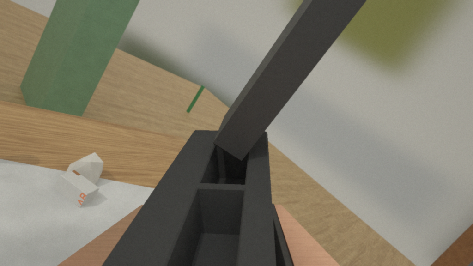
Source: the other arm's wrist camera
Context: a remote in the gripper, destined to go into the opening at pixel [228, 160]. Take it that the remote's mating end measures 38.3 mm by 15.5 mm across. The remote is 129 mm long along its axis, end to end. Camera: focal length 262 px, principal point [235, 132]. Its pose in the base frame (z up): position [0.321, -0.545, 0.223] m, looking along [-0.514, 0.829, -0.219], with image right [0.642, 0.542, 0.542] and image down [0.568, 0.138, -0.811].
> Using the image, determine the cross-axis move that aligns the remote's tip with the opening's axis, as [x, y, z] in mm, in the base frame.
[11.0, -13.2, -2.1]
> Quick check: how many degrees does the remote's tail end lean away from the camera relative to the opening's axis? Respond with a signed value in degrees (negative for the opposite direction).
-7
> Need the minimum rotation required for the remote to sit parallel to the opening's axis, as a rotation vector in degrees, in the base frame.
[20, -27, -5]
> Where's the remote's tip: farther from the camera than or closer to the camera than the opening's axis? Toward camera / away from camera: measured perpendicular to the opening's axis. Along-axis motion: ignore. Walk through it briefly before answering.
Tip at [231, 136], opening at [228, 160]
Gap along the axis ≈ 5.0 mm
Pushed straight in, it lands at [231, 145]
Its miss has a component of 14.5 px farther from the camera
Scale that way ≈ 0.84 px/mm
Offset = 14.5 / 0.84 = 17.3 mm
Answer: Farther
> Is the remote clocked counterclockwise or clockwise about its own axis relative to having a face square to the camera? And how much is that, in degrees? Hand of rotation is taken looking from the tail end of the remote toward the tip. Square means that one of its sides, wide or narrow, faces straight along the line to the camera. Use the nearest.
Counterclockwise, 8°
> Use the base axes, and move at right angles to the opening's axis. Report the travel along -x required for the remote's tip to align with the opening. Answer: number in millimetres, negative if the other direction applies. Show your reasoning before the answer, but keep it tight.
Move right ≈ -1.8 mm, along [0.62, 0.56, 0.56]
Move farther from the camera ≈ -17.2 mm, along [-0.70, 0.71, 0.06]
x: -1.8 × 0.62 + -17.2 × -0.7 = 10.9 mm
Answer: -10.9
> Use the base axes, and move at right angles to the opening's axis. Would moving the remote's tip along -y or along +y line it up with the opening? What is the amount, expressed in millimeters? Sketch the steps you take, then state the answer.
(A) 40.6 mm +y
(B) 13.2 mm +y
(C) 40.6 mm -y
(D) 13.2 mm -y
Move right ≈ -1.8 mm, along [0.62, 0.56, 0.56]
Move farther from the camera ≈ -17.2 mm, along [-0.70, 0.71, 0.06]
y: -1.8 × 0.56 + -17.2 × 0.71 = -13.2 mm
Answer: D
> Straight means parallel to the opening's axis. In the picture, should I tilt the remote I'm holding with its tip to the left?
No
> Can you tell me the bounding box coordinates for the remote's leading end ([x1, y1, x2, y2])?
[213, 117, 244, 160]
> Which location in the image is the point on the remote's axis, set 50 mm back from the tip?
[290, 54]
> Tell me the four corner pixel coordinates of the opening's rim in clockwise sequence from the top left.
[216, 142], [249, 143], [244, 183], [199, 182]
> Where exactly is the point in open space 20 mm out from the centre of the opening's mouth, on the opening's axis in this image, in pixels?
[227, 119]
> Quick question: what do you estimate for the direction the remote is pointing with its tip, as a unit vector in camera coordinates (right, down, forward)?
[-0.55, 0.75, 0.37]
